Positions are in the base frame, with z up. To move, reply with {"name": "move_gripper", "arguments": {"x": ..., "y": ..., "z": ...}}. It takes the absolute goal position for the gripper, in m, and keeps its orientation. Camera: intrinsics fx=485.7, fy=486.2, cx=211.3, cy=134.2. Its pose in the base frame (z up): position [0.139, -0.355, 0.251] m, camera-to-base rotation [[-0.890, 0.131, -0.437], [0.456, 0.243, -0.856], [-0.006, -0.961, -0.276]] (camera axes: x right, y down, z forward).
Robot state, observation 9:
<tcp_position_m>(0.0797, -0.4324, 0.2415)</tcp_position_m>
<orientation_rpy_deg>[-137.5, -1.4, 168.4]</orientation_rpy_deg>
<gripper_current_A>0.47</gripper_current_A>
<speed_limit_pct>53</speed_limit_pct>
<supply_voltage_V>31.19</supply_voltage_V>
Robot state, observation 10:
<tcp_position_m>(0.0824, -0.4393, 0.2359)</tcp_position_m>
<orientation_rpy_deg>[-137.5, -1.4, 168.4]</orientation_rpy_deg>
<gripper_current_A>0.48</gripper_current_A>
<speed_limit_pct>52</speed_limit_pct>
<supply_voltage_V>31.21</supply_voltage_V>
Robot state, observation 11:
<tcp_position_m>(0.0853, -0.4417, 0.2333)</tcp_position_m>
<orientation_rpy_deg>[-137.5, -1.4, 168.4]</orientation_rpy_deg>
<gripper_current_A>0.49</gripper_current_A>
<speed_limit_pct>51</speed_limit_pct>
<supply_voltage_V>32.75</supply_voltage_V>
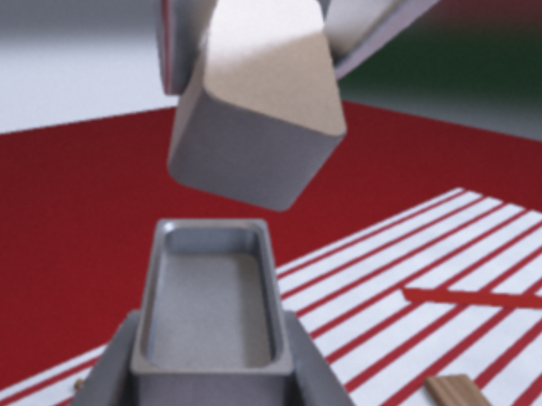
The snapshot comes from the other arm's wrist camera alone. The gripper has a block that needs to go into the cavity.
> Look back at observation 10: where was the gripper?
(0.0824, -0.4393, 0.2359)

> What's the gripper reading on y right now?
-0.4417

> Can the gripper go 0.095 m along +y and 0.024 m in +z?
{"name": "move_gripper", "arguments": {"x": 0.0853, "y": -0.3467, "z": 0.2573}}

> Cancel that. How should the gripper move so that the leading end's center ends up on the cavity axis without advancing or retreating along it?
{"name": "move_gripper", "arguments": {"x": 0.0914, "y": -0.4399, "z": 0.2328}}
